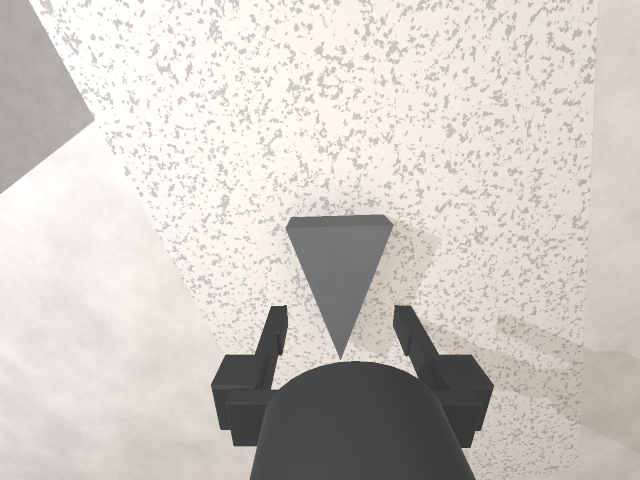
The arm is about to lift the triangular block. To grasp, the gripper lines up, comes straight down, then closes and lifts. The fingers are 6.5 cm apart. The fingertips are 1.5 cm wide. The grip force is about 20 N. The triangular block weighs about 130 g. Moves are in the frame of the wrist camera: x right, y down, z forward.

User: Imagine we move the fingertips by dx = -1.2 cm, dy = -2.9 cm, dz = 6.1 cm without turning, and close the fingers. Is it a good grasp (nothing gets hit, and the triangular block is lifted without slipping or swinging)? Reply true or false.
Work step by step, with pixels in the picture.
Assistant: Open fingertips: (283, 260) and (359, 260)
Their height above the table: 0.2 cm
Way in: a finger hits the triangular block at (367, 267).
Answer: false

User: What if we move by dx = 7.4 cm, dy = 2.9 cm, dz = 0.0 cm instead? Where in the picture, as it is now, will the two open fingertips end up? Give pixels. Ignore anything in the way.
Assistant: (407, 361) and (513, 361)

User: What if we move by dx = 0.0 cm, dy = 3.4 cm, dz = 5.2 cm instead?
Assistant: (295, 337) and (374, 337)
